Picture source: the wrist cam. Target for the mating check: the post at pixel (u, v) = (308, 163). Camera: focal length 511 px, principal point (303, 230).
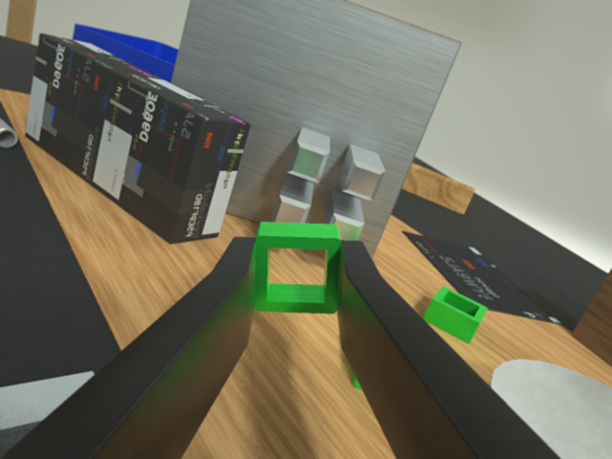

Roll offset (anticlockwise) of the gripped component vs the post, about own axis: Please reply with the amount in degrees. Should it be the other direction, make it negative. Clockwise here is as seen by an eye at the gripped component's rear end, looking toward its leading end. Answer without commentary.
16.4

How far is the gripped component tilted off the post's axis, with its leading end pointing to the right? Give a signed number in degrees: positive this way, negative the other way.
-2.7

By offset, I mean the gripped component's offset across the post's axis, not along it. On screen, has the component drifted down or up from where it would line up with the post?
Down

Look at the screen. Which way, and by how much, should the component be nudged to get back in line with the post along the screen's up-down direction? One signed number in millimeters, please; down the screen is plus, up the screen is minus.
-11.1 mm

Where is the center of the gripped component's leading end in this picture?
(297, 259)

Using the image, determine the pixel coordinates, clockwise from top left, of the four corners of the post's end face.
(300, 147), (324, 155), (316, 178), (292, 170)

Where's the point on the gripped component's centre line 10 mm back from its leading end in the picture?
(296, 275)

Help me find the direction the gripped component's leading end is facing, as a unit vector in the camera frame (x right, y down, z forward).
[0.00, -0.35, 0.94]

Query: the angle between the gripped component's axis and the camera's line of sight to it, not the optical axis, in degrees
23.7

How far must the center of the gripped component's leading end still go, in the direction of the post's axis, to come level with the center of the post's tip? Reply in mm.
Hard to tell when looking along the axis: roughly 51 to 72 mm. A side view would help.

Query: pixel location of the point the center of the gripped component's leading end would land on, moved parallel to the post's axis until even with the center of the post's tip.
(308, 191)

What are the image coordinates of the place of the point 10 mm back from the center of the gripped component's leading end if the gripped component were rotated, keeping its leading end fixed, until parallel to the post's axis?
(295, 275)

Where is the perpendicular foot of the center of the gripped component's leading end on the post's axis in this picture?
(296, 219)
